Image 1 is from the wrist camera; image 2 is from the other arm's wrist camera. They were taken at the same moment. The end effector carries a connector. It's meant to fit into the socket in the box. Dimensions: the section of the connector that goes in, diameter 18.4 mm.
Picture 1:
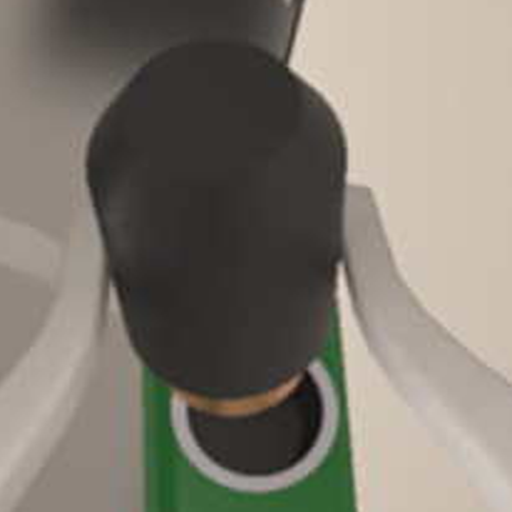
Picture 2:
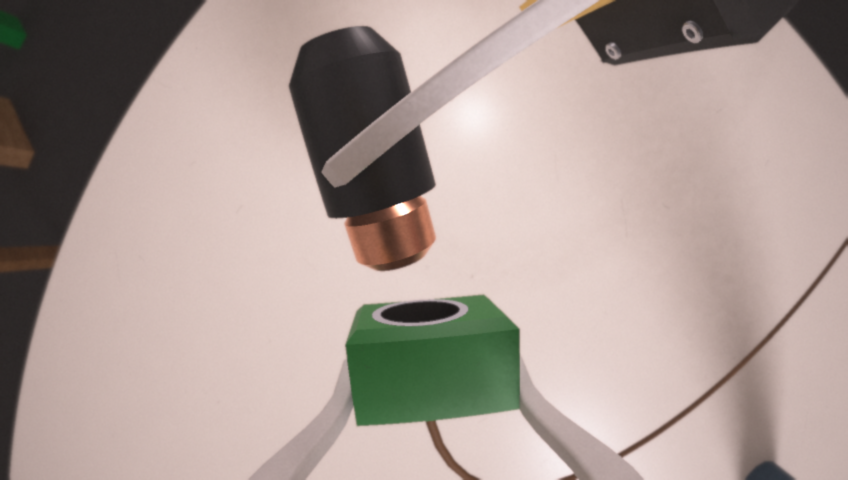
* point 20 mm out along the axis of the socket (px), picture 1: (286, 376)
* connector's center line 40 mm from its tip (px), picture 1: (217, 168)

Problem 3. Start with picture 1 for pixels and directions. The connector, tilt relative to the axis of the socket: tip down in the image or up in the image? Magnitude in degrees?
down, 12°

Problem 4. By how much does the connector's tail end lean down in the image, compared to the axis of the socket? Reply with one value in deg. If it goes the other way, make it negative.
-12
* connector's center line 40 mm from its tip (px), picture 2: (347, 80)

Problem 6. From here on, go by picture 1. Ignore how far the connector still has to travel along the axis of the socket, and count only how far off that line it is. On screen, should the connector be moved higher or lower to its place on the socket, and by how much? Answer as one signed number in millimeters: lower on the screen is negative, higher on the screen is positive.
-3.9 mm

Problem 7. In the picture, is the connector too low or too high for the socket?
It's too high in the picture.
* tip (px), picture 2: (399, 258)
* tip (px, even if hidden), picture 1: (233, 357)
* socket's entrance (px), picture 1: (255, 409)
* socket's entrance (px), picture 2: (420, 311)
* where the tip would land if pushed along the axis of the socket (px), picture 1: (216, 382)

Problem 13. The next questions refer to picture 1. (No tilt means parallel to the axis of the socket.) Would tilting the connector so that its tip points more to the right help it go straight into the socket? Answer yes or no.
no

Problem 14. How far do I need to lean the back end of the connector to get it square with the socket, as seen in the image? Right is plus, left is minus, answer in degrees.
11°
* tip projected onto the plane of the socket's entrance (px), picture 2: (403, 318)
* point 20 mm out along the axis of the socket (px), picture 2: (414, 228)
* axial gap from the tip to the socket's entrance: 13.9 mm
